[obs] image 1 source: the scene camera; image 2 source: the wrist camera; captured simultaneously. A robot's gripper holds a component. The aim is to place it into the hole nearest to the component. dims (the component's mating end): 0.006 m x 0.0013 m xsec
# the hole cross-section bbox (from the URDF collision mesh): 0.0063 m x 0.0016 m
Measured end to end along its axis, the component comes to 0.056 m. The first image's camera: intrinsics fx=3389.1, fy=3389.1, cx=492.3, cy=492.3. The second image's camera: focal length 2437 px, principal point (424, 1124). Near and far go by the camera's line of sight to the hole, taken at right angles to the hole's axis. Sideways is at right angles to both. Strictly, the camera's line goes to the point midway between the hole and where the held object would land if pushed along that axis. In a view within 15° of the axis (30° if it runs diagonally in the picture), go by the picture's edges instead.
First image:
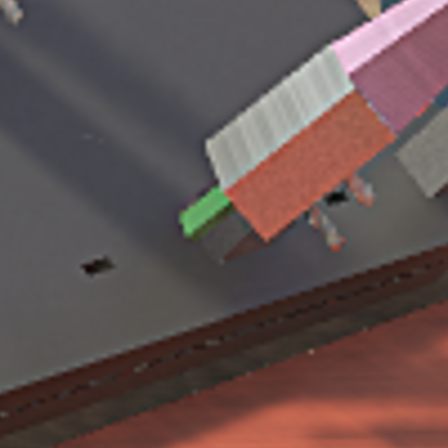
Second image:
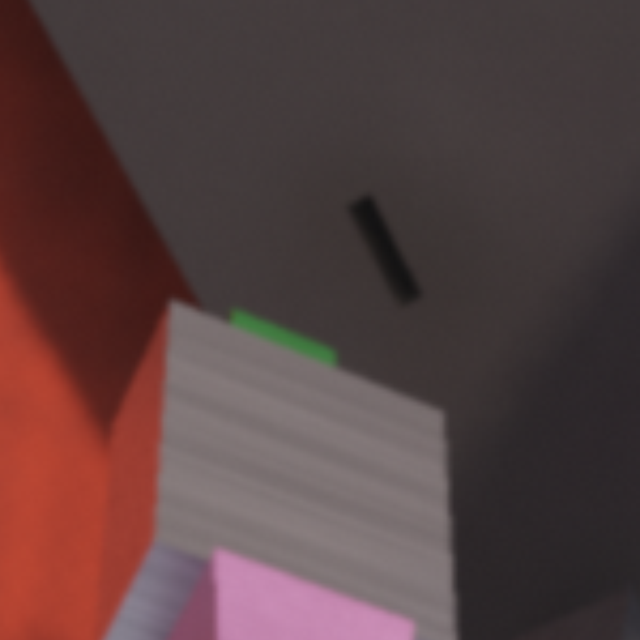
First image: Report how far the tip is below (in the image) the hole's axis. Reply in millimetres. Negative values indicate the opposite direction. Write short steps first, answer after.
Tip at (186, 229), hole at (98, 266)
Gap along the axis ≈ 12.5 mm
Pushed straight in, it lands at (117, 295)
Its miss has a component of 33.7 px down in the image
Scale that way ≈ 8.63 px/mm
Offset = 33.7 / 8.63 = 3.9 mm
Answer: 3.9
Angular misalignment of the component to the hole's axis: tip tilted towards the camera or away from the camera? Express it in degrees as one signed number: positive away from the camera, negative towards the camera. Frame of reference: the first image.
-19
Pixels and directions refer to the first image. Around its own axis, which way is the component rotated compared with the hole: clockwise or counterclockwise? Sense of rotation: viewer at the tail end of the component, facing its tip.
counterclockwise
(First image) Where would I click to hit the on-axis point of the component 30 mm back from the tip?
(391, 68)
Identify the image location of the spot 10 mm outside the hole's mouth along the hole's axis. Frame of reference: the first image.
(153, 214)
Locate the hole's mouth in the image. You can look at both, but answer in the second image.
(384, 251)
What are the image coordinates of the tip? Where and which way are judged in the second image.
(279, 339)
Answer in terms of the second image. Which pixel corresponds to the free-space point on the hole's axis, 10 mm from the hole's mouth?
(358, 299)
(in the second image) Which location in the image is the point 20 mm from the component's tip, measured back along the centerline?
(275, 577)
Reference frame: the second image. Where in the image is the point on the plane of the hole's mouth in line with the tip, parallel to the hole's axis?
(318, 277)
